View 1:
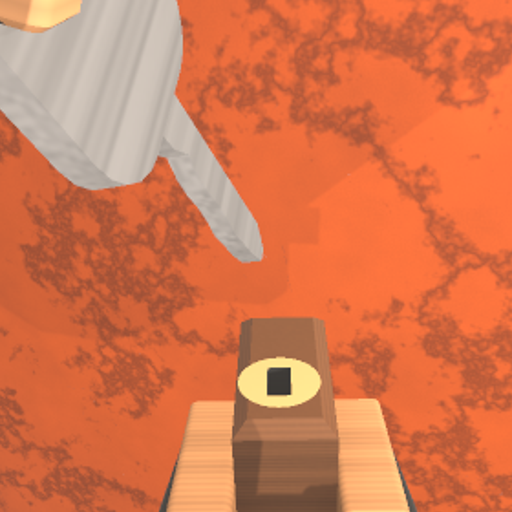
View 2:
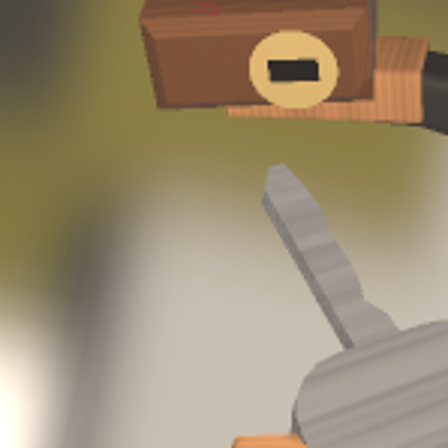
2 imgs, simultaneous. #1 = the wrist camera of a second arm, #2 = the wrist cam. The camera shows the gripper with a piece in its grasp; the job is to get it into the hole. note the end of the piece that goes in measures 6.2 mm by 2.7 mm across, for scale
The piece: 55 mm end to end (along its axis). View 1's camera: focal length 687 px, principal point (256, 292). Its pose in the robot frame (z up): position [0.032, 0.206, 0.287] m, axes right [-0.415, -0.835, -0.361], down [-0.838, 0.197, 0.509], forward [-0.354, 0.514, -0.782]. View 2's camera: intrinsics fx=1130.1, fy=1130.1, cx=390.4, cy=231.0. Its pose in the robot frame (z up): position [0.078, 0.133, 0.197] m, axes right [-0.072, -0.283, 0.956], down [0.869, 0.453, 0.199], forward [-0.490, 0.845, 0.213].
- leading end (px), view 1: (253, 255)
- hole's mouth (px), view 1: (279, 381)
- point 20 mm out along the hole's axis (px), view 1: (275, 258)
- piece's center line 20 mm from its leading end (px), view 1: (186, 160)
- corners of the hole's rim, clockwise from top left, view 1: (267, 368), (290, 367), (291, 395), (267, 396)
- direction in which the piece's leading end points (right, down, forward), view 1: [0.37, 0.49, 0.79]
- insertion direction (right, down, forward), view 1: [0.04, 0.88, 0.48]
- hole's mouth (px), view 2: (293, 70)
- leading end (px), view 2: (275, 172)
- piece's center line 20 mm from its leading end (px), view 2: (347, 296)
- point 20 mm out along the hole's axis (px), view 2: (280, 151)
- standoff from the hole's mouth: 20 mm
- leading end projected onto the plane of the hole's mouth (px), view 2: (288, 90)
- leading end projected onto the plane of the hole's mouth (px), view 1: (258, 377)
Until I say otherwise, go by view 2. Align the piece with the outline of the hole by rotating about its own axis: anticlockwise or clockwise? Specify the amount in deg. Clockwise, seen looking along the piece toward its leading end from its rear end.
anticlockwise, 13 degrees
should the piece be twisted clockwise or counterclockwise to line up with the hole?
counterclockwise
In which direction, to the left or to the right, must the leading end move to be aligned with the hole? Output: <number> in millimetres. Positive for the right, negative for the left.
0
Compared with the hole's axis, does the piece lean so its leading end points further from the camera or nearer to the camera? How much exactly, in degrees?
nearer, 14 degrees
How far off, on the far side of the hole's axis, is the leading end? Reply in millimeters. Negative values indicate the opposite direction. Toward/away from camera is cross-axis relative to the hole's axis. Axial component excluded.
3
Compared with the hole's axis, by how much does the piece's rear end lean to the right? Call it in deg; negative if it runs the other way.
32
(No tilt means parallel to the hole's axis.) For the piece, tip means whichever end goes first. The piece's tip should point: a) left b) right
b
